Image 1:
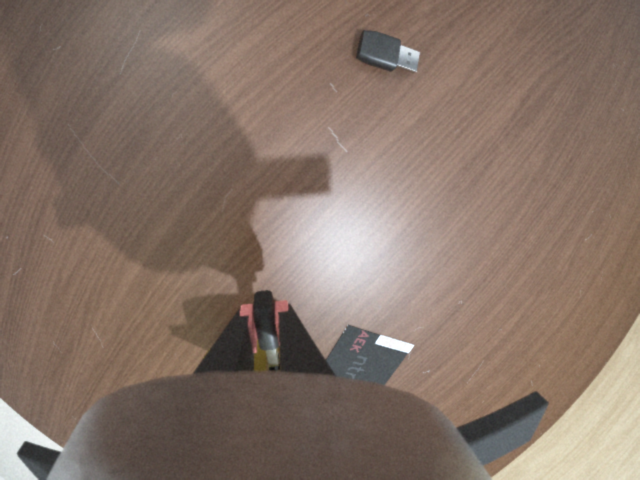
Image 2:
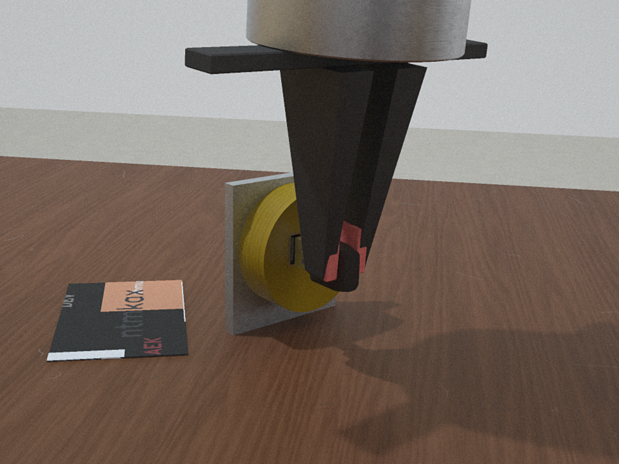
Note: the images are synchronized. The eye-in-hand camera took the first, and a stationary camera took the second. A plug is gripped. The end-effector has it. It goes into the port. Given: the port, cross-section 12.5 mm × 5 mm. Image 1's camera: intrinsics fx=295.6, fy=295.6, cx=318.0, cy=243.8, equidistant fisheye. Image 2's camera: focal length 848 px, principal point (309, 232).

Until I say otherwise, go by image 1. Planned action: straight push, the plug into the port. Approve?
Yes. It's lined up and straight, so push it straight in.

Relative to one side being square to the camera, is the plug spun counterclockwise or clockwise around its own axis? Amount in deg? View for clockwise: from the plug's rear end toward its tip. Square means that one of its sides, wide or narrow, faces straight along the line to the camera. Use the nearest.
clockwise, 5°
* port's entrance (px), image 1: (274, 361)
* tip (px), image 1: (273, 358)
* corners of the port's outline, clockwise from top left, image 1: (268, 354), (278, 353), (280, 370), (269, 371)
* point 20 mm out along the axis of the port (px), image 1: (267, 327)
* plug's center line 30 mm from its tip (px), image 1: (263, 302)
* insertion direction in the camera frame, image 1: [0.06, 0.95, 0.32]
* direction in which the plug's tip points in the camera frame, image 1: [0.06, 0.95, 0.32]
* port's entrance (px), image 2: (295, 249)
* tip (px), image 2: (298, 250)
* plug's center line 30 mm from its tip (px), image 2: (349, 270)
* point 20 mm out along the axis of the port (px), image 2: (327, 262)
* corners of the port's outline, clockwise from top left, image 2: (290, 235), (300, 233), (299, 262), (290, 265)
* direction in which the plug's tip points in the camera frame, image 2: [-0.64, -0.24, 0.73]
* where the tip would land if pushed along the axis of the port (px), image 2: (295, 249)
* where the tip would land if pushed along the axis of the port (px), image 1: (274, 361)

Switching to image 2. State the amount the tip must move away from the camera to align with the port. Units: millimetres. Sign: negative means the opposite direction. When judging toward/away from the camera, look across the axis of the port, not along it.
0

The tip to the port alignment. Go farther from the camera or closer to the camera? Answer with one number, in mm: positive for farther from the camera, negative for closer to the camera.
0
